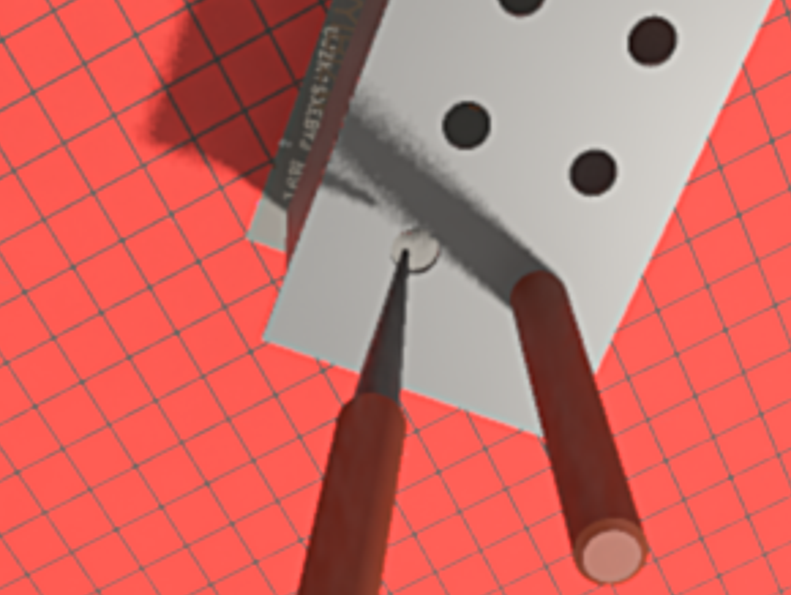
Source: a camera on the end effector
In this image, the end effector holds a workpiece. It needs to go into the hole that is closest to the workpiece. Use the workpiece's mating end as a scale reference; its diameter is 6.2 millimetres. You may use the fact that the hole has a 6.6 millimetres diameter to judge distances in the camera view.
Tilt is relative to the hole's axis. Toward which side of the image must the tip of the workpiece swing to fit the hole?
Left
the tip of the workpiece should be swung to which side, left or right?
left
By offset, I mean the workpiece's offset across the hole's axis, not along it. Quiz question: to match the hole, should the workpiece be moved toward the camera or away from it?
Away from it
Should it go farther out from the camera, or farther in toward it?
Farther out from the camera, 3.6 mm.
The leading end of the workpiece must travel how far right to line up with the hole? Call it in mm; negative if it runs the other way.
1.3
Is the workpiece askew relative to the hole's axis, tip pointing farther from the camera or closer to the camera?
Closer
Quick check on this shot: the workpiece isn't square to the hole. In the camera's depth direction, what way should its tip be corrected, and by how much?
Away from the camera, 3°
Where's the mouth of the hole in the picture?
(415, 251)
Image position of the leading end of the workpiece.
(405, 253)
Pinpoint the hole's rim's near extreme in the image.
(411, 228)
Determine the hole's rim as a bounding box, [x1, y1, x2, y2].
[390, 228, 439, 274]
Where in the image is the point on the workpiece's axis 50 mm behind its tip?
(370, 430)
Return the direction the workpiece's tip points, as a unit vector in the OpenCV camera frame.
[0.12, -0.57, 0.81]
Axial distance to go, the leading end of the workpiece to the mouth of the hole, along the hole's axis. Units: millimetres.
10.3 mm
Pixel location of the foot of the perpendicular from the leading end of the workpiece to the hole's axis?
(418, 277)
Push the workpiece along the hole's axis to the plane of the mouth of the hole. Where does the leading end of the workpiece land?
(402, 227)
